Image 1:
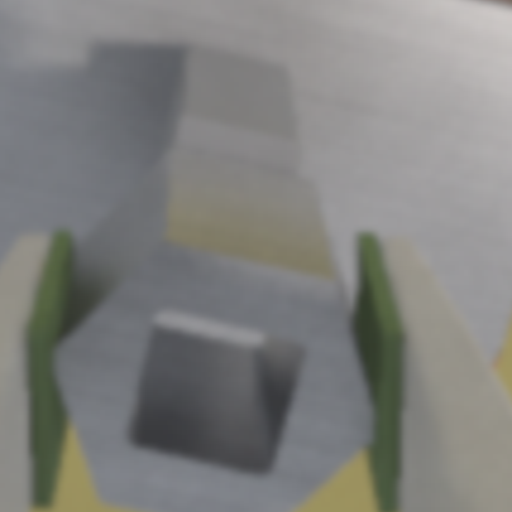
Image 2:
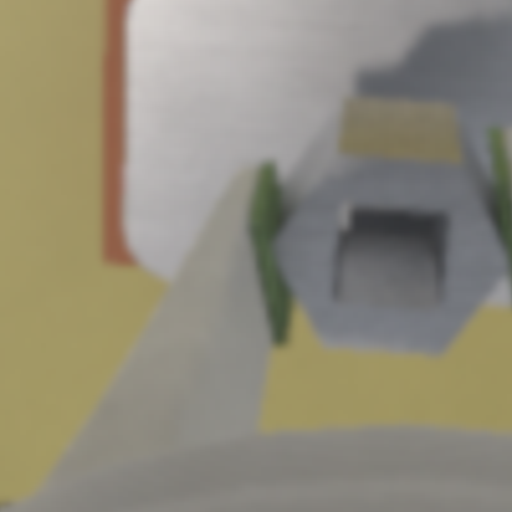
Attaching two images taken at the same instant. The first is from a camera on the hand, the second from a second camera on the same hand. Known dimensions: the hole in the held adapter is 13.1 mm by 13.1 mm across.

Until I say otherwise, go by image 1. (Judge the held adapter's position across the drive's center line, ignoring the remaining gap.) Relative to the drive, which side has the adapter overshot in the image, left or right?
Left

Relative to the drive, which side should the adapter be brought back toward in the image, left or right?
Right

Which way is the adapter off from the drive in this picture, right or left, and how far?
Left, 1.5 mm

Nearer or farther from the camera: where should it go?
nearer

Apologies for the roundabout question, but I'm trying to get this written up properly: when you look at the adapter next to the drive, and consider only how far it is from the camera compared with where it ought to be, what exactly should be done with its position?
Move it closer to the camera
